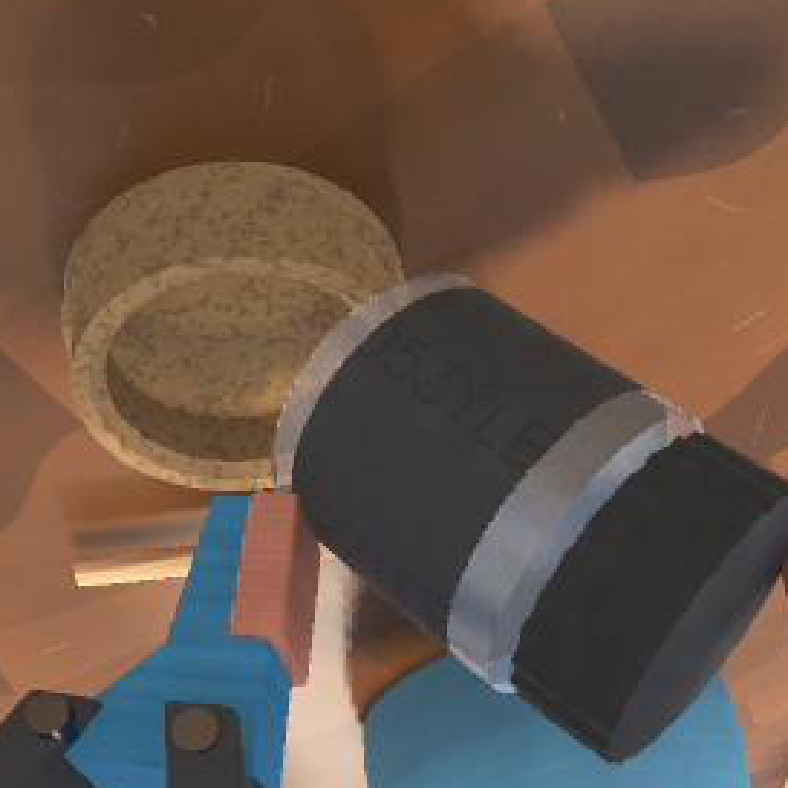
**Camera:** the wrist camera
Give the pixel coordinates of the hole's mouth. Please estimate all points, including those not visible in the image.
[243, 386]
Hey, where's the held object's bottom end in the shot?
[378, 396]
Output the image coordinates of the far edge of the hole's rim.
[263, 469]
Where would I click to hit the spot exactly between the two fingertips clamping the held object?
[546, 519]
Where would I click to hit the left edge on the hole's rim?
[108, 405]
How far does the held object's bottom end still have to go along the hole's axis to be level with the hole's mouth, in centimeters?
1.3 cm
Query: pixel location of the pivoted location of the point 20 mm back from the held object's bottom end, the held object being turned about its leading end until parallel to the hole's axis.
[413, 531]
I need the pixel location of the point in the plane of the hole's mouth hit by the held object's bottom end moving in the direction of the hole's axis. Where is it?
[361, 323]
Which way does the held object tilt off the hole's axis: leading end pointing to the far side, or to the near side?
Far side
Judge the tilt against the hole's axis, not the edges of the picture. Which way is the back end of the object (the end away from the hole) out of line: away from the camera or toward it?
Toward it
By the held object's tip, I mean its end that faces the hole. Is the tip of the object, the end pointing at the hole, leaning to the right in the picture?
No
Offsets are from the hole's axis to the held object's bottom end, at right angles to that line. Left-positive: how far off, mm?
-17 mm
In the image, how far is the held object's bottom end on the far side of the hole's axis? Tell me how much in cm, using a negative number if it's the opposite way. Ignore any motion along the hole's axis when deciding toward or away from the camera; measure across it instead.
-0.8
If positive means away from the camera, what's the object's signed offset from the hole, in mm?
-8 mm
